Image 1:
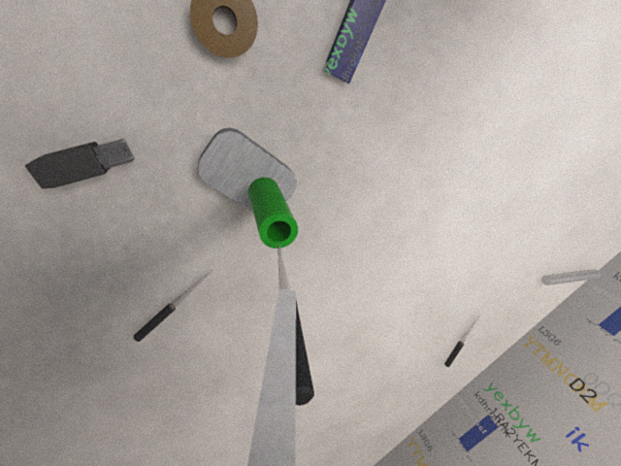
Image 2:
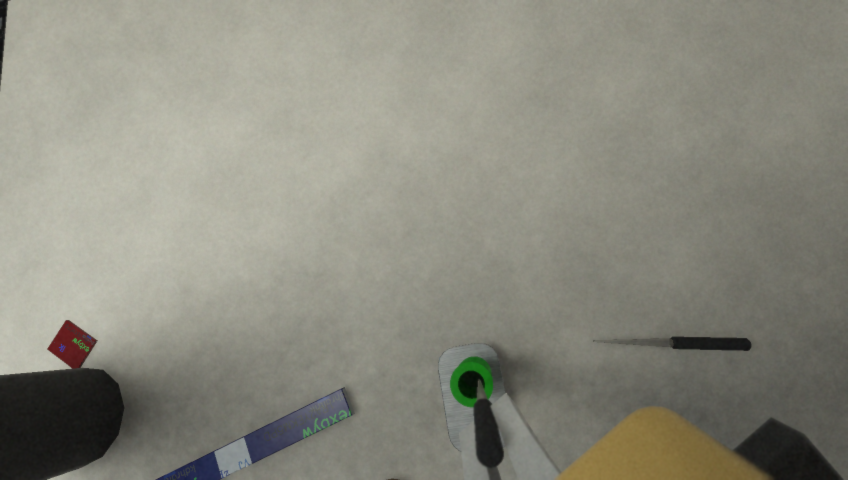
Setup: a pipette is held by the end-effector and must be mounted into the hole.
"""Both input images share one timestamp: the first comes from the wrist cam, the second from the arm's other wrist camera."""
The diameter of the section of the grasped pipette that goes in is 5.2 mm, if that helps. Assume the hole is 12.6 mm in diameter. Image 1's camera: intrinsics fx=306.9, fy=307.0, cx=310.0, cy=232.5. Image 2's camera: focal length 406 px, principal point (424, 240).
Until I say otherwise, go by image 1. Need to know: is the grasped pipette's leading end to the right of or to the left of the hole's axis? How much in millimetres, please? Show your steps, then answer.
Tip at (278, 243), hole at (279, 231)
Gap along the axis ≈ 4.5 mm
Pushed straight in, it lands at (276, 239)
Its miss has a component of 4.9 px to the left
Scale that way ≈ 1.98 px/mm
Offset = 4.9 / 1.98 = 2.5 mm
=> Left, 2.5 mm
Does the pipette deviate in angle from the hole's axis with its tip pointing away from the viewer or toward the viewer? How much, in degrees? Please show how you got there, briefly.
Tip at (278, 243)
50 mm back along its center line: (288, 311)
If it were straight, that would be at (303, 314)
The difference has a component of 7.7 px toward the viewer
At about 1.97 px/mm, that's 7.7 / 1.97 = 3.9 mm
Its rear end leans asin(3.9 / 50) = 4° that way, so its tip points away from the viewer
=> Away, 4 degrees
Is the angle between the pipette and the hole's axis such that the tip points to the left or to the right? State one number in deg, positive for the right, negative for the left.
5
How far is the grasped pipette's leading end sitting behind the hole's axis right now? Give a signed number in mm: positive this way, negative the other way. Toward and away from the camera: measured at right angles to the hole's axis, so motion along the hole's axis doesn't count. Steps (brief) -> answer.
Tip at (278, 243), hole at (279, 231)
Gap along the axis ≈ 4.5 mm
Pushed straight in, it lands at (276, 239)
Its miss has a component of 6.2 px away from the viewer
Scale that way ≈ 1.67 px/mm
Offset = 6.2 / 1.67 = 3.7 mm
=> 3.7
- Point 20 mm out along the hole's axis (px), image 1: (287, 253)
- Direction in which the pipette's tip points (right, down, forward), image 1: [-0.17, -0.45, 0.88]
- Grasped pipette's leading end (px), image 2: (479, 380)
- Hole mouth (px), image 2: (471, 384)
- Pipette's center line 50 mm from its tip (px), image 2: (484, 414)
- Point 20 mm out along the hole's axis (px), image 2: (469, 390)
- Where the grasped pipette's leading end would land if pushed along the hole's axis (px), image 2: (479, 379)
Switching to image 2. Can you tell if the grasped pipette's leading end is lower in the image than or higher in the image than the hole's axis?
Higher
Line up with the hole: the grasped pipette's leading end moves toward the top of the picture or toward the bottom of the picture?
Down
